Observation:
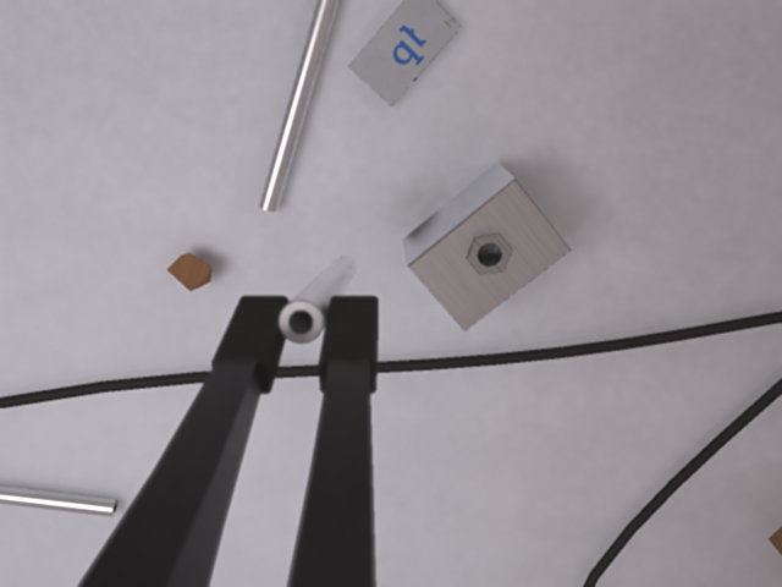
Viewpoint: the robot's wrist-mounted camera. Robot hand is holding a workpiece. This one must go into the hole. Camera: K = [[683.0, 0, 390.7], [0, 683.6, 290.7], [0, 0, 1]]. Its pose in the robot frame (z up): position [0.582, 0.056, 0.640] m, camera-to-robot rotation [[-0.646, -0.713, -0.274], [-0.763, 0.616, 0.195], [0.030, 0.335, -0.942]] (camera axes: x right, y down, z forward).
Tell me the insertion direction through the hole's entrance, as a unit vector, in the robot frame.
[0.00, 0.00, -1.00]
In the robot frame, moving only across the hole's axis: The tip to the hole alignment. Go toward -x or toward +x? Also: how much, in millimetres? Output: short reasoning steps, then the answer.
Move to the right ≈ 52.8 mm, along [-0.45, -0.89, 0.00]
Move away from the viewer ≈ 13.1 mm, along [-0.89, 0.45, 0.00]
x: 52.8 × -0.45 + 13.1 × -0.89 = -35.4 mm
Answer: -x, 35.4 mm
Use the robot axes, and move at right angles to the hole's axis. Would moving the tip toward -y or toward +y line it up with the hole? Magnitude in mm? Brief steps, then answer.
Move to the right ≈ 52.8 mm, along [-0.45, -0.89, 0.00]
Move away from the viewer ≈ 13.1 mm, along [-0.89, 0.45, 0.00]
y: 52.8 × -0.89 + 13.1 × 0.45 = -41.1 mm
Answer: -y, 41.1 mm
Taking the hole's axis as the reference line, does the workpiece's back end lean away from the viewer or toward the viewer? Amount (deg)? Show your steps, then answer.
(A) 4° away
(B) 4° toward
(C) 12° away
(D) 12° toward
Tip at [345, 266]
50 mm back along its center line: [332, 282]
If it were straight, that would be at [339, 318]
The difference has a component of 35.4 px toward the viewer
At about 3.3 px/mm, that's 35.4 / 3.3 = 10.7 mm
Its back end leans asin(10.7 / 50) = 12° that way, so its tip points away from the viewer
Answer: D
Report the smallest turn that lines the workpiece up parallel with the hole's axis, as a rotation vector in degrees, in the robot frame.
[-6, -11, 0]
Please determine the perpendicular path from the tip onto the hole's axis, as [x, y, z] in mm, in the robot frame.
[-35.5, -41.2, 0.0]
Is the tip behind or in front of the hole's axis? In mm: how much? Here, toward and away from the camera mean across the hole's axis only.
in front, 13.1 mm
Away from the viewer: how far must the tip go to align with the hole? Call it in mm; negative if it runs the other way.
+13.1
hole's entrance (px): [489, 254]
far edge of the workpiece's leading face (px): [348, 278]
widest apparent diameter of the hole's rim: 25 px
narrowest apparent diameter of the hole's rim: 23 px
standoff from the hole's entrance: 14.7 mm
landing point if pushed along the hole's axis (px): [346, 254]
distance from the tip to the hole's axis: 54.4 mm
